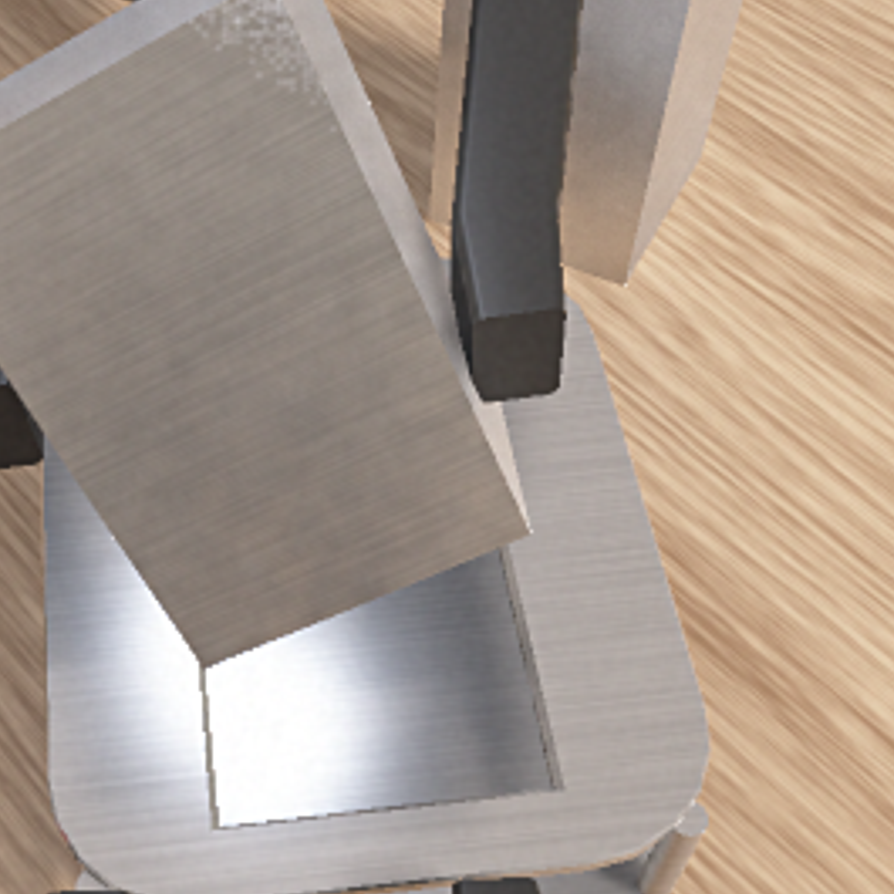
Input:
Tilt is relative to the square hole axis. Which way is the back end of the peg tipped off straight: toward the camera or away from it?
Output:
The back end is tipped away from the camera.

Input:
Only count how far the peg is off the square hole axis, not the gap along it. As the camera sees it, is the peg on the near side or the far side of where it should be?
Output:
the far side

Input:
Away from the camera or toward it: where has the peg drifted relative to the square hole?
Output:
Away from it

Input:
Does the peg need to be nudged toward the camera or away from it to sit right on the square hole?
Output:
Toward it

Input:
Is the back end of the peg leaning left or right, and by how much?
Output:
Left, 26°

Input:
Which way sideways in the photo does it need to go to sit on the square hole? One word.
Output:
right
